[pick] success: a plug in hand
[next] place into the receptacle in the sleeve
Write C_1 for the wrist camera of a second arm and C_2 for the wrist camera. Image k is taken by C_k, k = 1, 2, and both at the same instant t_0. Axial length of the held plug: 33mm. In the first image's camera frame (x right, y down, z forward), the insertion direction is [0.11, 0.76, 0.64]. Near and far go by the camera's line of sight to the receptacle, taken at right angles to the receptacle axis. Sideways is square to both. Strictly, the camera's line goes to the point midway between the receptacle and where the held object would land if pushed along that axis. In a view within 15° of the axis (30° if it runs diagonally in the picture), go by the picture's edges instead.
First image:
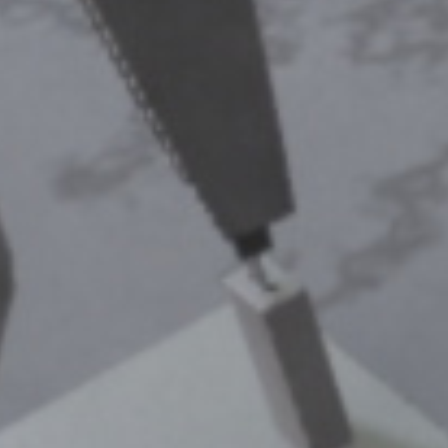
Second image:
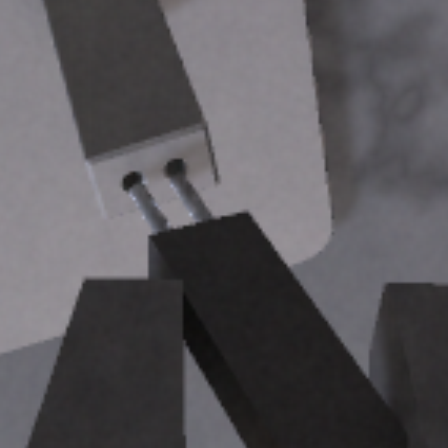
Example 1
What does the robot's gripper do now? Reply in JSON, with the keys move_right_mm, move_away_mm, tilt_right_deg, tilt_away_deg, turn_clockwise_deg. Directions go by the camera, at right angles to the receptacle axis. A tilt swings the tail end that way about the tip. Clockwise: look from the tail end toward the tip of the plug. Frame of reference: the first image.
{"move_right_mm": 0.5, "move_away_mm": 0.2, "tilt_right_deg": -2, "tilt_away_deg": 10, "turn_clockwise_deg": -13}
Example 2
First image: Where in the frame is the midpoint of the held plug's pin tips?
[258, 279]
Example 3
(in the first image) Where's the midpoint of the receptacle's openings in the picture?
[263, 281]
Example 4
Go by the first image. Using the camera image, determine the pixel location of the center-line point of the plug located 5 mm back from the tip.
[251, 252]
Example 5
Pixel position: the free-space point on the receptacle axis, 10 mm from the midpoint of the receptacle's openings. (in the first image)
[242, 217]
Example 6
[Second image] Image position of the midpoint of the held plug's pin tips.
[158, 185]
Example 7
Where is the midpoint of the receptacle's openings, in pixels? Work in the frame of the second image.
[154, 175]
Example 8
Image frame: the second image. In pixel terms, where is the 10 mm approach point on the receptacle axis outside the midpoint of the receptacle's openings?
[181, 257]
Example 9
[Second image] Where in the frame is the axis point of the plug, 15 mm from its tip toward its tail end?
[235, 304]
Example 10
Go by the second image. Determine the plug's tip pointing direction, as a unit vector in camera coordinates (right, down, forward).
[-0.36, -0.68, 0.64]
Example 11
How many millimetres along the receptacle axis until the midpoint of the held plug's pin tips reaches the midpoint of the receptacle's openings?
0.6 mm
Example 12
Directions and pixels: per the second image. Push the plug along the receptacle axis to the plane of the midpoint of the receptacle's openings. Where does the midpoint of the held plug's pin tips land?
[156, 180]
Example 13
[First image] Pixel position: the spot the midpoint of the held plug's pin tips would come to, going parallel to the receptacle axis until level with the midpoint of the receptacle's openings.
[260, 283]
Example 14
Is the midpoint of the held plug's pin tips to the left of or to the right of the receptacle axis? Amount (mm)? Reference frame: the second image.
0.0 mm
